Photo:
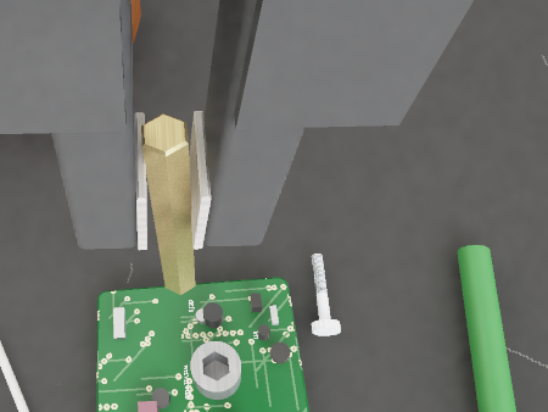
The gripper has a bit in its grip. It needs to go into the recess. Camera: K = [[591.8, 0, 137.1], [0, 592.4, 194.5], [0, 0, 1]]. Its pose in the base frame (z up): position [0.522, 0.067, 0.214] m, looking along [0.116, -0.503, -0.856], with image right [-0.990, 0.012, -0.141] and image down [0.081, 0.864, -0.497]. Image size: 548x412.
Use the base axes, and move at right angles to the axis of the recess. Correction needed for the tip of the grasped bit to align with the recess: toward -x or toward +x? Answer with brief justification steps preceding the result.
Move to the right ≈ 6.1 mm, along [-1.00, -0.10, 0.00]
Move further from the camera ≈ -13.1 mm, along [0.10, -1.00, 0.00]
x: 6.1 × -1.0 + -13.1 × 0.1 = -7.4 mm
Final answer: -x
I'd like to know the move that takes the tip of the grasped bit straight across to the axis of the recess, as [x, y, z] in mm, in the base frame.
[-7.3, 12.4, 0.0]
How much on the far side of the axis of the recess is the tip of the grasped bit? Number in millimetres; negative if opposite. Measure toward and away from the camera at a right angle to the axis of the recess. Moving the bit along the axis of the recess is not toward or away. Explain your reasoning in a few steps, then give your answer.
Bottom at (180, 279), recess at (215, 366)
Gap along the axis ≈ 44.1 mm
Pushed straight in, it lands at (190, 329)
Its miss has a component of 39.9 px further from the camera
Scale that way ≈ 3.06 px/mm
Offset = 39.9 / 3.06 = 13.0 mm
Final answer: 13.0
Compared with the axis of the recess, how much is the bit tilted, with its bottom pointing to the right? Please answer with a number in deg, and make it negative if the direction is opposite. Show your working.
Bottom at (180, 279)
50 mm back along its center line: (169, 183)
If it were straight, that would be at (159, 184)
The difference has a component of 10.1 px to the right
At about 5.1 px/mm, that's 10.1 / 5.1 = 2.0 mm
Its rear end leans asin(2.0 / 50) = 2° that way, so its bottom points to the left
Final answer: -2
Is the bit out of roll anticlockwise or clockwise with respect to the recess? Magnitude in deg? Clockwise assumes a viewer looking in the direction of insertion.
clockwise, 1°
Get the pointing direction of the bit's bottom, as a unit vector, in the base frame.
[0.04, 0.00, -1.00]
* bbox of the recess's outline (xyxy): [202, 351, 229, 380]
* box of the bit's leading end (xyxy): [167, 266, 193, 292]
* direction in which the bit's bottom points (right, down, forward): [0.10, 0.50, 0.86]
